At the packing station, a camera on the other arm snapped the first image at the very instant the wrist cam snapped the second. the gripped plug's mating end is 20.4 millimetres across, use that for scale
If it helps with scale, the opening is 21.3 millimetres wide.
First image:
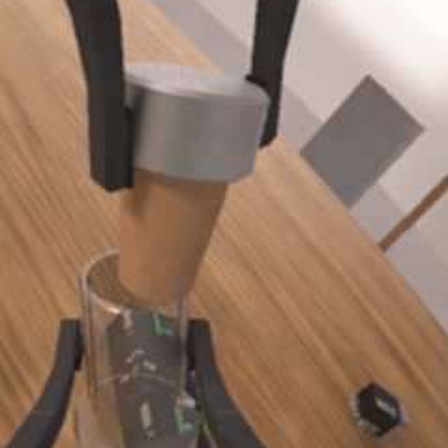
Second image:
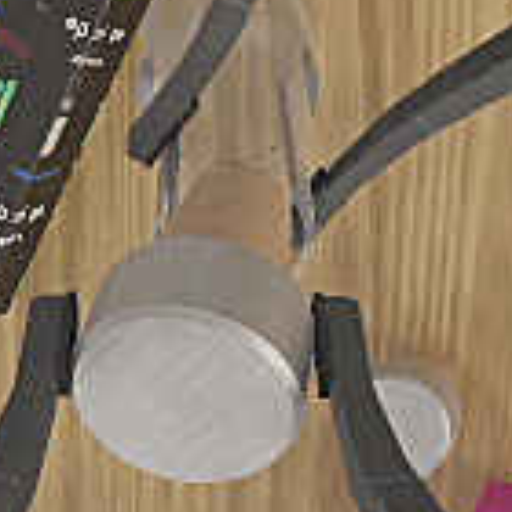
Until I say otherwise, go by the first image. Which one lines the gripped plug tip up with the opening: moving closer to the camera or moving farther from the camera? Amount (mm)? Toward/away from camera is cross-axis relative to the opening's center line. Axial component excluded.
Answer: Farther, 7 mm
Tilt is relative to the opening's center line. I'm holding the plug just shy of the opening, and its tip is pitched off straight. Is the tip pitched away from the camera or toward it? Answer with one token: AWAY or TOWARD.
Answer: TOWARD
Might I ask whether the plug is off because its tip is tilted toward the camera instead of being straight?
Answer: Yes
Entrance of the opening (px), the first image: [134, 276]
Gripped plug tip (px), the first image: [155, 280]
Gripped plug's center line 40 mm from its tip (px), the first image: [191, 91]
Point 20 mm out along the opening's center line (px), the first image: [134, 196]
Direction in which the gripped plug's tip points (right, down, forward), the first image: [-0.15, 0.89, 0.44]
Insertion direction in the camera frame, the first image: [0.00, 0.84, 0.54]
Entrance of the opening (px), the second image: [235, 237]
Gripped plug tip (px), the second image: [239, 208]
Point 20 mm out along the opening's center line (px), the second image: [239, 320]
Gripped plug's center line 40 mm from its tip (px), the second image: [185, 390]
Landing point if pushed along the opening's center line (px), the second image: [238, 194]
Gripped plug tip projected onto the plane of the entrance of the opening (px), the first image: [155, 295]
